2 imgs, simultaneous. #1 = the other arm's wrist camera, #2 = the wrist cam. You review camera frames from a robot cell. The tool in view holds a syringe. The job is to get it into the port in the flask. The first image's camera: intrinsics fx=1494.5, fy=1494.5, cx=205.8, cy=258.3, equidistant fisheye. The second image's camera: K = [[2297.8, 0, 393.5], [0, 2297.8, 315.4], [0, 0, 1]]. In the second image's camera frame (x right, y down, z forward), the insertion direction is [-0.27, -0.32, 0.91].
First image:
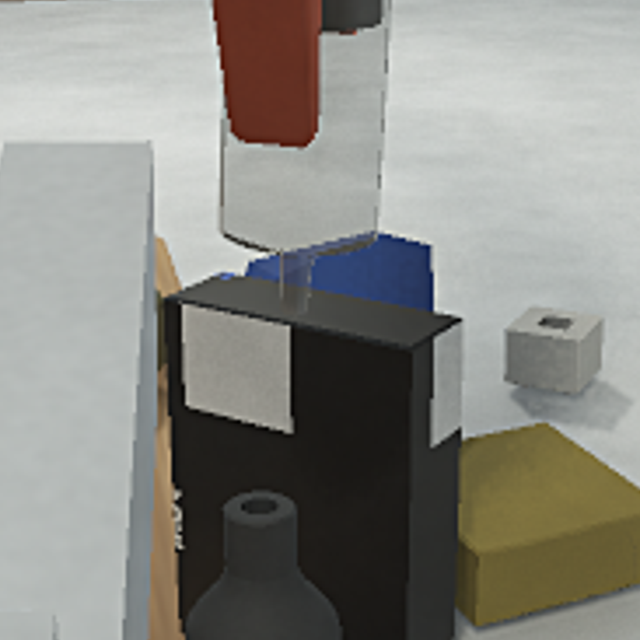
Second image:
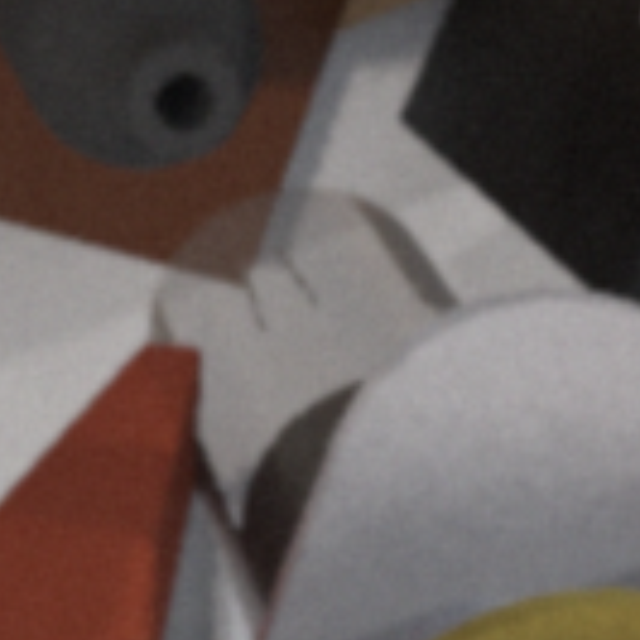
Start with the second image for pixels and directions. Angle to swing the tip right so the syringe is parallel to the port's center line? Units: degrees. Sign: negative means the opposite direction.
-1.5

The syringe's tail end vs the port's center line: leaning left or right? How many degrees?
left, 1.5°

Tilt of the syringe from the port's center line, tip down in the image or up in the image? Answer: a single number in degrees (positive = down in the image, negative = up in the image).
-4.0

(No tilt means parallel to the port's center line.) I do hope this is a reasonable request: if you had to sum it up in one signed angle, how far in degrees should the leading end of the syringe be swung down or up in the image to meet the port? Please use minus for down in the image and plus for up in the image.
-4.0°

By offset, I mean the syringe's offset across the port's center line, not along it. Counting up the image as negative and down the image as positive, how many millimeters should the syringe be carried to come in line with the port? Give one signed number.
-5.2 mm

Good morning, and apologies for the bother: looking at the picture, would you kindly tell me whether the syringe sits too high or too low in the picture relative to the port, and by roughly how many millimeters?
Too low, by 5.2 mm
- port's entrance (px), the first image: (259, 506)
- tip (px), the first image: (293, 310)
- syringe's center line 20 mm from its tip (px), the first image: (301, 161)
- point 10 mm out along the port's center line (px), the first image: (257, 439)
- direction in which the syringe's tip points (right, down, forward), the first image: [-0.03, 0.94, 0.33]
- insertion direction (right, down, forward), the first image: [0.04, 0.96, 0.29]
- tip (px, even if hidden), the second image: (264, 267)
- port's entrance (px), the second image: (184, 102)
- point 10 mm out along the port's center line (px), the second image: (209, 133)
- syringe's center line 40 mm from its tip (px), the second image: (403, 530)
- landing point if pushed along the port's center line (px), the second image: (188, 163)
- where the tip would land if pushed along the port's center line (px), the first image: (297, 508)

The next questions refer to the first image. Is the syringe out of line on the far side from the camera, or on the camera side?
On the camera side, 0.8 mm.

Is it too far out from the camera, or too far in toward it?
Too far in toward the camera, 0.8 mm.
